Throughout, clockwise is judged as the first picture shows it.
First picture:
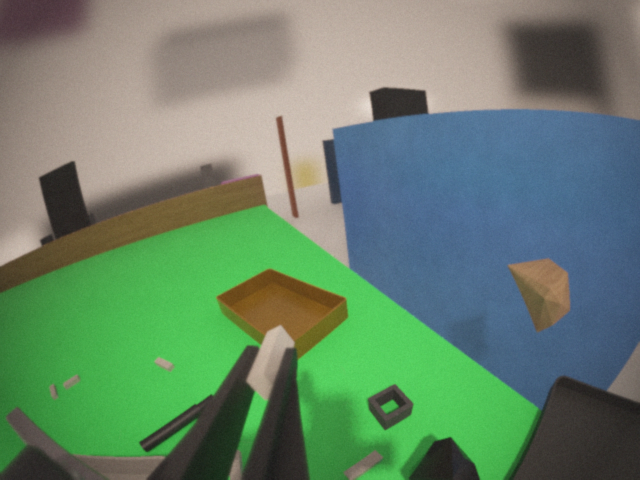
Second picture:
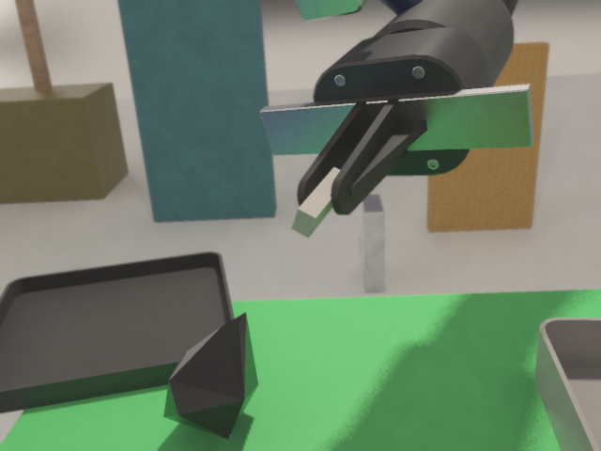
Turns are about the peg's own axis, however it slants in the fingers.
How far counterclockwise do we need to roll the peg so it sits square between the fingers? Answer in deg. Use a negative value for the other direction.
-32
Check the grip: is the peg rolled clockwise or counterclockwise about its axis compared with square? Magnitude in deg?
counterclockwise, 32 degrees
